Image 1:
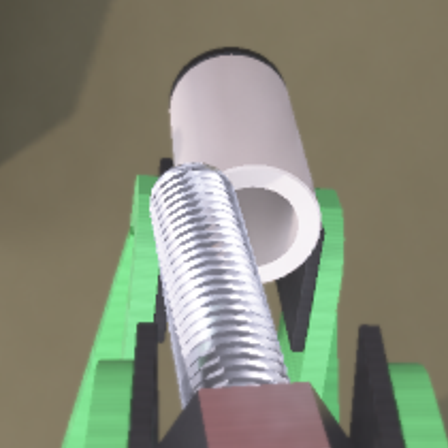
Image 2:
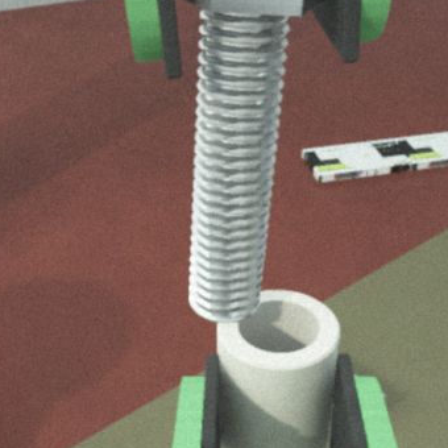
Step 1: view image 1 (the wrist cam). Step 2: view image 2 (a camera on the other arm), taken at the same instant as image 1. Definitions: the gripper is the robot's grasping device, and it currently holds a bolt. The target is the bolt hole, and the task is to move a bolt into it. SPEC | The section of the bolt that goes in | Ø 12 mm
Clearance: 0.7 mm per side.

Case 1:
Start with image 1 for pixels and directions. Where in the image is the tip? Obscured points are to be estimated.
[191, 198]

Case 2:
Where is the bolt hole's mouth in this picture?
[250, 228]

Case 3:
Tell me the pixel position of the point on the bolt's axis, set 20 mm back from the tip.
[211, 283]

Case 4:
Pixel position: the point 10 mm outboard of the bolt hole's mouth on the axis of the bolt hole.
[258, 269]

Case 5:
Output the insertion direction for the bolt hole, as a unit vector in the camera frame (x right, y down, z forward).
[-0.04, -0.47, 0.88]

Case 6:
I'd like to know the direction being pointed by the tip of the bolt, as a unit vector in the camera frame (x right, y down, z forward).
[-0.10, -0.47, 0.88]

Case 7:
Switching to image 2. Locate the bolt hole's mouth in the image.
[278, 325]

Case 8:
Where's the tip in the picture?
[224, 302]

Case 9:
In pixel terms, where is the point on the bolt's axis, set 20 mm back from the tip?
[232, 197]

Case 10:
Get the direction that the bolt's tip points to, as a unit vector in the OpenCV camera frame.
[-0.07, 0.82, 0.56]

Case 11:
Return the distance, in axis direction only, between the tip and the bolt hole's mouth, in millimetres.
0.9

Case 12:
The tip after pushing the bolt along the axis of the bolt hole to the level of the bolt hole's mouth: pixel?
[224, 306]

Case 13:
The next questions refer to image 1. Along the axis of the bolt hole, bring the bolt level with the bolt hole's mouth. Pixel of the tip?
[191, 194]

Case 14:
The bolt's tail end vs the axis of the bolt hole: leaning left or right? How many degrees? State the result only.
3.7° right

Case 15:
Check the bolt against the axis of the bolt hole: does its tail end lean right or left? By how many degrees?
3.7° right

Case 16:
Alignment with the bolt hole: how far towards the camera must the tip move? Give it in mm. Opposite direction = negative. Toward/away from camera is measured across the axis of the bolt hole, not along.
-6.8

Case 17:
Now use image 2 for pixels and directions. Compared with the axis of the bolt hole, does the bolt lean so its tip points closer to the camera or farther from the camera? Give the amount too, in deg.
0.8° closer
